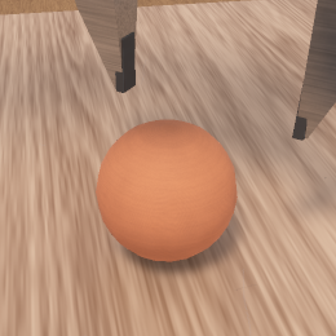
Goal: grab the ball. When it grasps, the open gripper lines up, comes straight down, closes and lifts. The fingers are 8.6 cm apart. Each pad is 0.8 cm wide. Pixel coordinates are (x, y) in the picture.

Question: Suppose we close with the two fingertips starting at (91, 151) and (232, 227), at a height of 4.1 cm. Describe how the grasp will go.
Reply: It's held firmly, and lifts cleanly.
